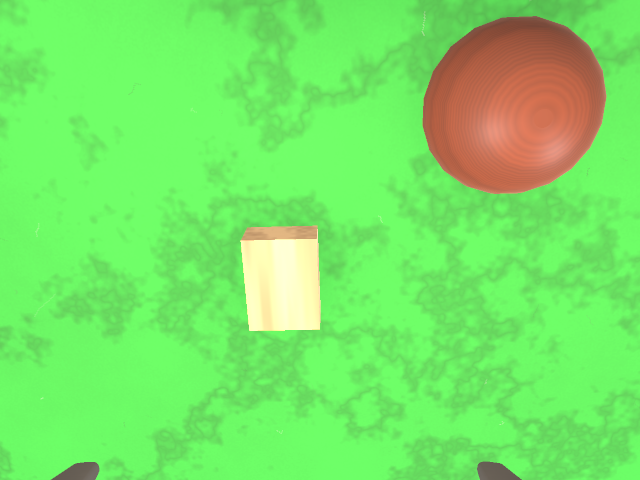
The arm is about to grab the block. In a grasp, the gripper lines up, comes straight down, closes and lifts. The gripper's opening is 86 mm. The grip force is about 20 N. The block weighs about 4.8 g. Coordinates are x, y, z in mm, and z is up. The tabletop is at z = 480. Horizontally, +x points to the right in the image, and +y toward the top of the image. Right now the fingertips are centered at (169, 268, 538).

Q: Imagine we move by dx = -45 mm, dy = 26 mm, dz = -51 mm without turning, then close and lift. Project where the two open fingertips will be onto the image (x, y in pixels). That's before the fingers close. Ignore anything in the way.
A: (16, 271) and (290, 268)

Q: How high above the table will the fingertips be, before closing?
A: 7 mm

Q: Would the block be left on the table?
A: Yes

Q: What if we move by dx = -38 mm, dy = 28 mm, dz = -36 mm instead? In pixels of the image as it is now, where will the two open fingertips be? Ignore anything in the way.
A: (7, 284) and (312, 282)

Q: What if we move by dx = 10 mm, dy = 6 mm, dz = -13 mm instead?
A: (160, 408) and (505, 407)

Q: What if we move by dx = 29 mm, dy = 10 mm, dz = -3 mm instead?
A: (224, 427) and (610, 426)
